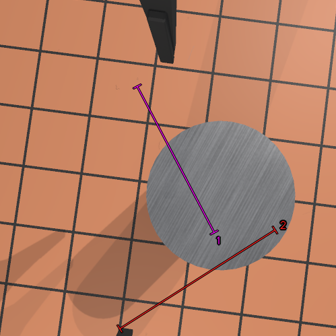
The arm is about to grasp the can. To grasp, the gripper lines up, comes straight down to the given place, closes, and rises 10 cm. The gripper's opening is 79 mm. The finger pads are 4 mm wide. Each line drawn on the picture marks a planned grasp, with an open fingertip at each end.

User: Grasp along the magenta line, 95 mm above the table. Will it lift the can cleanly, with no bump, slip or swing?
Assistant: No
